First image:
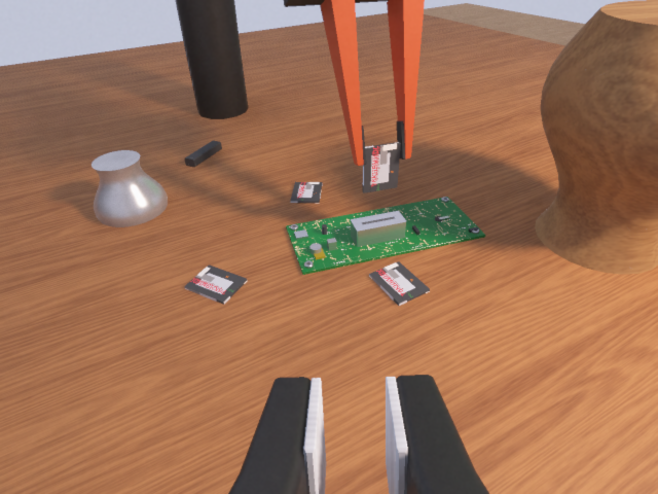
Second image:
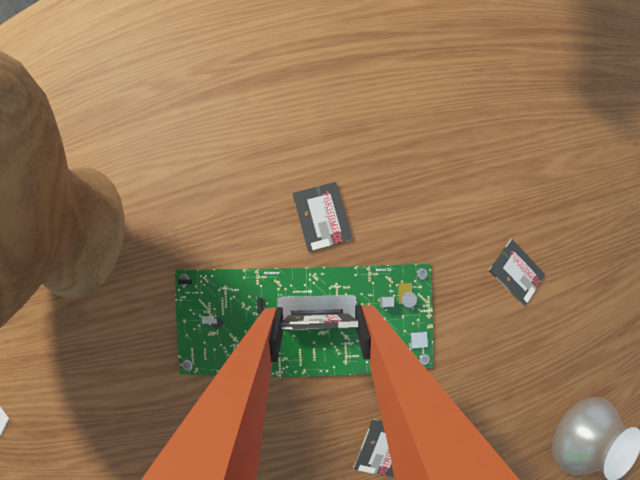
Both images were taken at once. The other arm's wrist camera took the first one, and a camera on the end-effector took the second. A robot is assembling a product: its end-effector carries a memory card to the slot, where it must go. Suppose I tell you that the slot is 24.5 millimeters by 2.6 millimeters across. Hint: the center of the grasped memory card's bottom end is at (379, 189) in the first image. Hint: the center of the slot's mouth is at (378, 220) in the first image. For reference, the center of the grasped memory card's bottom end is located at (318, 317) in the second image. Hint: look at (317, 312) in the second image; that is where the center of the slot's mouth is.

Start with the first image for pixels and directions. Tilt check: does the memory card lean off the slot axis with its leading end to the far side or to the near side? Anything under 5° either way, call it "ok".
ok
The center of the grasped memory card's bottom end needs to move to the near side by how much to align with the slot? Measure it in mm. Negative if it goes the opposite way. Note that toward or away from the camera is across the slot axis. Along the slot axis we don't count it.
0.0
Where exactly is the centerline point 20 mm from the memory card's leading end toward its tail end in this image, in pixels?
(381, 162)
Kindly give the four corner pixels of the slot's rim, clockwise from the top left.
(361, 222), (393, 216), (395, 218), (362, 224)
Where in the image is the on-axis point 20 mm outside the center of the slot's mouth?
(379, 196)
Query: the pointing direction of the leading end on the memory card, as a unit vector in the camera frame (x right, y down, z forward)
[0.03, 0.79, 0.61]
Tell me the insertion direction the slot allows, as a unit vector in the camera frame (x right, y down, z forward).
[0.03, 0.79, 0.61]
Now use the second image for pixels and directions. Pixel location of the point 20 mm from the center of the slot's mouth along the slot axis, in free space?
(317, 316)
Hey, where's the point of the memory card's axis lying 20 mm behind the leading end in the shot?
(319, 321)
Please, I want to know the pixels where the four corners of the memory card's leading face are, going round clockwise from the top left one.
(287, 315), (348, 313), (348, 318), (288, 320)
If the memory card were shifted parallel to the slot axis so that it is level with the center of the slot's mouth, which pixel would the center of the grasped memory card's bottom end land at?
(317, 312)
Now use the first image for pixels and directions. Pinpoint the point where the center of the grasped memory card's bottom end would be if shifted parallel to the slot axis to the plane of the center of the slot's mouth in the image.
(378, 220)
